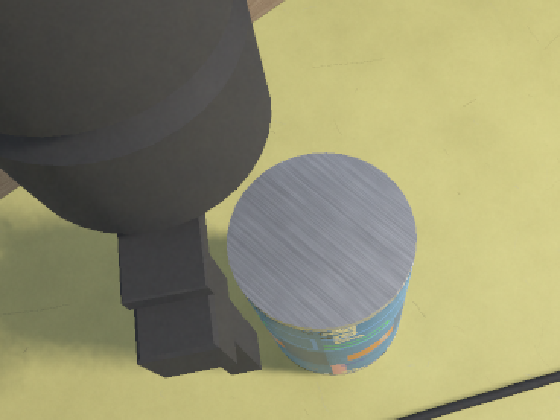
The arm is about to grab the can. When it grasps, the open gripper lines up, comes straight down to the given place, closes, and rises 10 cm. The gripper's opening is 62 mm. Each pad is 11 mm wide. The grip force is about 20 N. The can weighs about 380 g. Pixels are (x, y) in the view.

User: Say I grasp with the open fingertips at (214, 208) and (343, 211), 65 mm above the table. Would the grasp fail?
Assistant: Yes.
